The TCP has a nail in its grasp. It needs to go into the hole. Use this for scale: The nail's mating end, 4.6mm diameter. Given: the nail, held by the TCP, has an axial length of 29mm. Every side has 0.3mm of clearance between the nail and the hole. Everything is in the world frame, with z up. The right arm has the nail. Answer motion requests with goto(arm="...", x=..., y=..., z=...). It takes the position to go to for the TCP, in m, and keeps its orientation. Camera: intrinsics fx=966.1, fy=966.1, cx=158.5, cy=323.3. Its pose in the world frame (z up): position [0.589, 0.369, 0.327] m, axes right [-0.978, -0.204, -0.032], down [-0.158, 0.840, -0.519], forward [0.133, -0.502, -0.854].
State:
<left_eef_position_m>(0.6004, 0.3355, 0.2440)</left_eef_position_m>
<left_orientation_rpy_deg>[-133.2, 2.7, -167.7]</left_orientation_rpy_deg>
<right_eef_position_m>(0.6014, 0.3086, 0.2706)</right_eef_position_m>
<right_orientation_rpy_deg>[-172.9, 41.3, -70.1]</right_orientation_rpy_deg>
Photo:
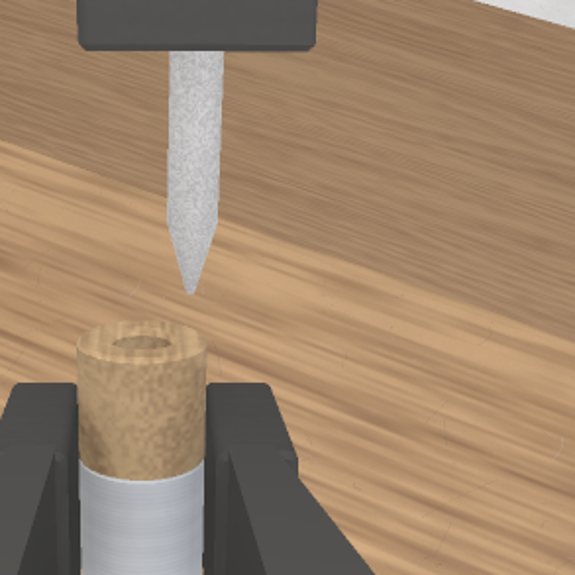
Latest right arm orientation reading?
[-172.9, 41.3, -70.1]
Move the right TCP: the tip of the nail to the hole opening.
goto(arm="right", x=0.6041, y=0.3165, z=0.2748)
